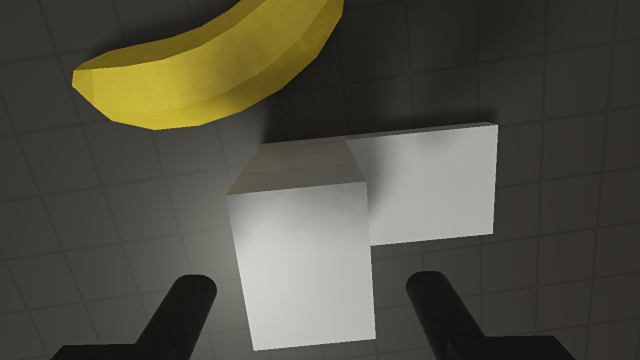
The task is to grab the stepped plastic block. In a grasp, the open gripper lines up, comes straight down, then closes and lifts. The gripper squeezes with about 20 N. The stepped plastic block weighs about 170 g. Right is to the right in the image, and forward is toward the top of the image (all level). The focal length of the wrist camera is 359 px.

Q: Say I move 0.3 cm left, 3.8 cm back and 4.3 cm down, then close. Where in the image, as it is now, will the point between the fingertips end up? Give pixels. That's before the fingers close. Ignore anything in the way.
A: (305, 306)

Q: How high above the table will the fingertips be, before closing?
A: 3.0 cm

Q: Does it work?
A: No.

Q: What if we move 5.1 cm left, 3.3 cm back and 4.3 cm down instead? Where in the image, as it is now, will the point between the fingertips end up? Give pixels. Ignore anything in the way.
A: (195, 298)

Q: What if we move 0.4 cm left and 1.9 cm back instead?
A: (299, 339)

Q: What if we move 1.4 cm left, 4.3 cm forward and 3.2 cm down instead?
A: (271, 126)

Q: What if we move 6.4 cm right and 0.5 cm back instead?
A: (520, 298)

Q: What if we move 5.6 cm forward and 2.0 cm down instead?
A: (310, 91)

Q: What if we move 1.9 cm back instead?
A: (312, 339)
